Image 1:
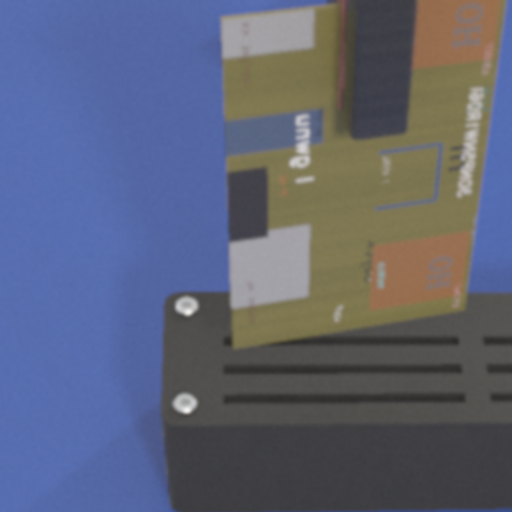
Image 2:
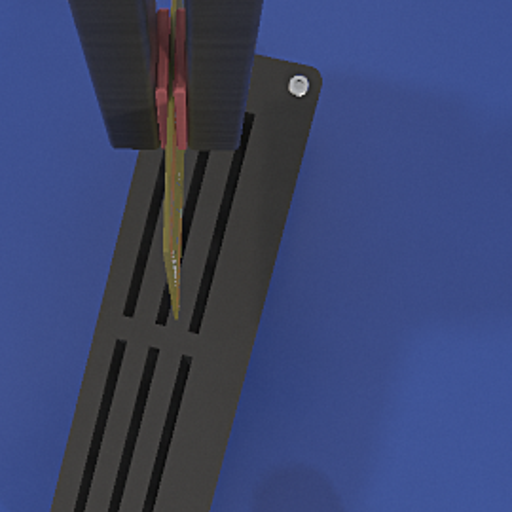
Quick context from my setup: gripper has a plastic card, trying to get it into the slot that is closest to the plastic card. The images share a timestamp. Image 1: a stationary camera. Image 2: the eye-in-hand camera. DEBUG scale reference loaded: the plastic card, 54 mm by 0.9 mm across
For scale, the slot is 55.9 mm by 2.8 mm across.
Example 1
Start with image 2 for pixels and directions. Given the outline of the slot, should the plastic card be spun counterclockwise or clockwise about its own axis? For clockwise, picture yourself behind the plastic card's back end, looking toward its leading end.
clockwise
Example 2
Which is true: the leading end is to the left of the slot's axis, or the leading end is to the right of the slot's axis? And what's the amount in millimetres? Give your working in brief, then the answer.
Leading end at (180, 204), slot at (187, 216)
Gap along the axis ≈ 15.4 mm
Pushed straight in, it lands at (183, 219)
Its miss has a component of 4.0 px left
Scale that way ≈ 3.96 px/mm
Offset = 4.0 / 3.96 = 1.0 mm
So: 1.0 mm left
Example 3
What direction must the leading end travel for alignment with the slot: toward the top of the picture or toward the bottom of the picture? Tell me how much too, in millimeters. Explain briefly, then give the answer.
Leading end at (180, 204), slot at (187, 216)
Gap along the axis ≈ 15.4 mm
Pushed straight in, it lands at (183, 219)
Its miss has a component of 2.7 px toward the bottom of the picture
Scale that way ≈ 4.03 px/mm
Offset = 2.7 / 4.03 = 0.7 mm
So: 0.7 mm up
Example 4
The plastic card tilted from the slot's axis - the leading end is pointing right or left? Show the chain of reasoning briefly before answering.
Leading end at (180, 204)
50 mm back along its center line: (176, 137)
If it were straight, that would be at (166, 136)
The difference has a component of 10.9 px right
At about 5.51 px/mm, that's 10.9 / 5.51 = 2.0 mm
Its back end leans asin(2.0 / 50) = 2° that way, so its leading end points left
So: left
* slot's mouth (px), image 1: (343, 369)
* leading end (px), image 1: (350, 328)
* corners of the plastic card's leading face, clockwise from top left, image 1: (238, 345), (457, 308), (458, 311), (239, 348)
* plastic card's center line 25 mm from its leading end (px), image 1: (354, 247)
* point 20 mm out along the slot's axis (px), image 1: (347, 311)
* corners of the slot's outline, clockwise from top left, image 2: (210, 103), (221, 106), (165, 326), (155, 323)
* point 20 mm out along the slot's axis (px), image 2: (184, 196)
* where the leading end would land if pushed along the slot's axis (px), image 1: (347, 371)
